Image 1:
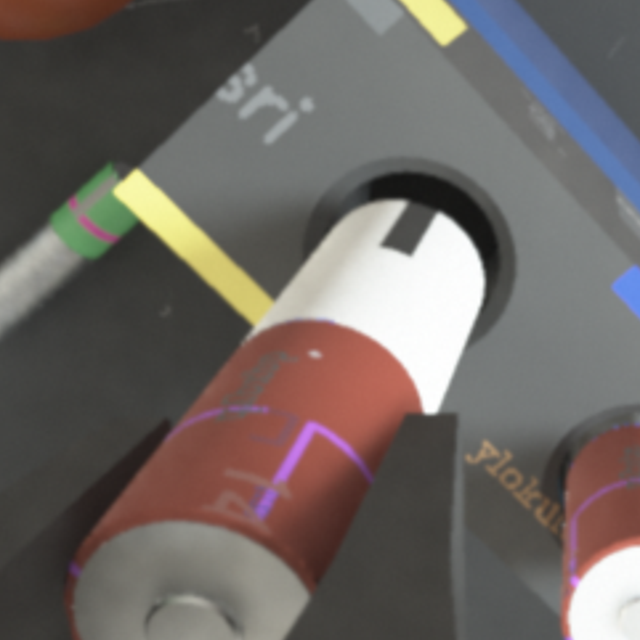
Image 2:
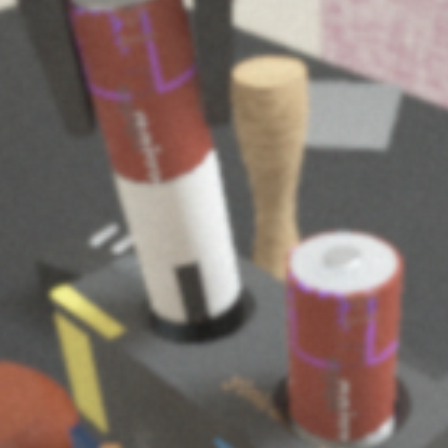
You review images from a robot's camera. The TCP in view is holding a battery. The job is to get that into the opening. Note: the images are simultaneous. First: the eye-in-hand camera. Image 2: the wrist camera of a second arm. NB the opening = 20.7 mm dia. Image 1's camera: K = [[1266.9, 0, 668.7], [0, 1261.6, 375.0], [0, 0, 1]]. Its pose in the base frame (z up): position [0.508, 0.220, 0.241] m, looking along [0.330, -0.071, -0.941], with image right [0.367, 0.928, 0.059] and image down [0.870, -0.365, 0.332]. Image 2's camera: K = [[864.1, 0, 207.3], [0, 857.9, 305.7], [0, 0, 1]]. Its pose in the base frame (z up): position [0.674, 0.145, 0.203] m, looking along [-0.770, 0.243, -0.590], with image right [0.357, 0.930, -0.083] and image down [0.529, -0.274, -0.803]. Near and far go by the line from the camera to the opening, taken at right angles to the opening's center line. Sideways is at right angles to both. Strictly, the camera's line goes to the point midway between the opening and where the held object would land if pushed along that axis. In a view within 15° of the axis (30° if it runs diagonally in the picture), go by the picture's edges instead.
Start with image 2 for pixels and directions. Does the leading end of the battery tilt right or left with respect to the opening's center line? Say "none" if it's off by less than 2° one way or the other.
Right
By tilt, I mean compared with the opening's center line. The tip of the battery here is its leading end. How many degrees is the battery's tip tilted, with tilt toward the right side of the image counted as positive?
5°
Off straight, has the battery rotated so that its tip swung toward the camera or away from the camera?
Away from the camera
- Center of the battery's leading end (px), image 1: (402,277)
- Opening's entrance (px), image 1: (410,262)
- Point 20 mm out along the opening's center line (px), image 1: (383,310)
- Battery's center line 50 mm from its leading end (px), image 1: (267,509)
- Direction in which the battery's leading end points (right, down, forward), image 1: [0.02, -0.43, 0.90]
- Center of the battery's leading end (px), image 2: (194,291)
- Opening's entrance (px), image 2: (197,308)
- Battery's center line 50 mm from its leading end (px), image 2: (142,72)
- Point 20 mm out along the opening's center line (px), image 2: (188,226)
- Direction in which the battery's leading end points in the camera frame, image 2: [0.16, 0.73, 0.67]
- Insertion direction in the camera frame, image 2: [0.08, 0.80, 0.59]
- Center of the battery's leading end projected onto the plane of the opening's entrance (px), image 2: (196,309)
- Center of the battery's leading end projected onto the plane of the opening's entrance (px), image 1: (408,266)
